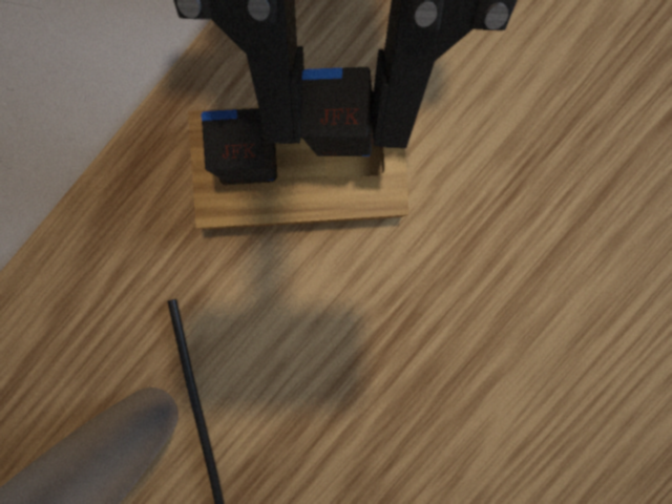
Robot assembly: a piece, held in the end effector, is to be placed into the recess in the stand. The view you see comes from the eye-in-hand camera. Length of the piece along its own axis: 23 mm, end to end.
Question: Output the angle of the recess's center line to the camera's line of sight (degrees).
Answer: 15.8

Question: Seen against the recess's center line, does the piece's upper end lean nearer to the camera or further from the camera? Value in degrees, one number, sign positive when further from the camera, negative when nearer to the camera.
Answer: -2.0

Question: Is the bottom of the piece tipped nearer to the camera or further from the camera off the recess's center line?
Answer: Further

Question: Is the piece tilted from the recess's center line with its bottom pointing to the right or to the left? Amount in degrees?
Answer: 8.9 degrees right

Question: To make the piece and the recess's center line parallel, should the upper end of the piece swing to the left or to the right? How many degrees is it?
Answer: 8.9 degrees right

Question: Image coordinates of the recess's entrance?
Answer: [354, 147]

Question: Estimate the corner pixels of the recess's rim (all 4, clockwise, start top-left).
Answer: [322, 119], [381, 115], [385, 175], [326, 178]

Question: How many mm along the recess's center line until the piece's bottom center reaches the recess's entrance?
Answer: 11 mm

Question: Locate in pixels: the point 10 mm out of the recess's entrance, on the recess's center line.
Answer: [355, 139]

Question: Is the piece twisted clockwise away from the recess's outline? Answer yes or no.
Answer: Yes

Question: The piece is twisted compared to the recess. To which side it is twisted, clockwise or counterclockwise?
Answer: Clockwise

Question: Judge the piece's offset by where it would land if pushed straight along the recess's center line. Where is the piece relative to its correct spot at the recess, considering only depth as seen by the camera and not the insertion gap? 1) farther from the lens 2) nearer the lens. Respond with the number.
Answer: 1

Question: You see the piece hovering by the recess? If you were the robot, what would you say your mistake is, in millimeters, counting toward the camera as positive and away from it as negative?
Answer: -3 mm

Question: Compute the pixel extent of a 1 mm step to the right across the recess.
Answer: 2.6

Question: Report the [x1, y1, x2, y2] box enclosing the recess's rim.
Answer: [322, 115, 385, 178]

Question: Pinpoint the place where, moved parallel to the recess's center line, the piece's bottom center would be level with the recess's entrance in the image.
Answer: [343, 137]

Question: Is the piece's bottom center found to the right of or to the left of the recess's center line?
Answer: Left

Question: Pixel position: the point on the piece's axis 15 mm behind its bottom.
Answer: [338, 112]
